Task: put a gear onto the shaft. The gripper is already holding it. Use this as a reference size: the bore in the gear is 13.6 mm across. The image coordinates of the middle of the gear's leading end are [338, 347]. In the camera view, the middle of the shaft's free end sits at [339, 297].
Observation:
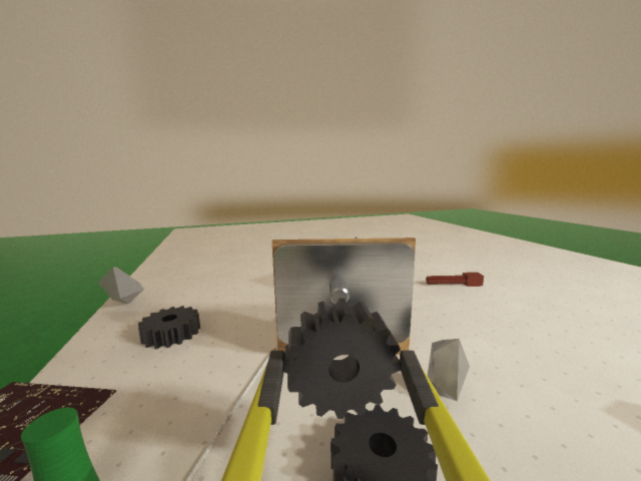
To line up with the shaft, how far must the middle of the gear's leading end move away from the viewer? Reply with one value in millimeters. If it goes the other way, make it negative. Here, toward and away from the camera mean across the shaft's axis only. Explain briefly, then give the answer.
Leading end at [338, 347], shaft at [339, 297]
Gap along the axis ≈ 61.1 mm
Pushed straight on, it lands at [333, 295]
Its miss has a component of 2.4 px toward the viewer
Scale that way ≈ 1.36 px/mm
Offset = 2.4 / 1.36 = 1.8 mm
=> 1.8

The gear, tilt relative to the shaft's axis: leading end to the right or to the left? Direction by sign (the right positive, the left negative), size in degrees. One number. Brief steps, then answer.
Leading end at [338, 347]
10 mm back along its center line: [341, 360]
If it were straight, that would be at [339, 360]
The difference has a component of 2.1 px to the right
At about 2.22 px/mm, that's 2.1 / 2.22 = 0.9 mm
Its back end leans asin(0.9 / 10) = 5° that way, so its leading end points to the left
=> -5

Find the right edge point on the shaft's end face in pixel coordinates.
[347, 296]

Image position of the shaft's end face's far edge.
[340, 304]

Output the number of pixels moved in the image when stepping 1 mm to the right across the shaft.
1.5

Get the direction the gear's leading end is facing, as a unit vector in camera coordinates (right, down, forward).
[-0.09, -0.22, 0.97]
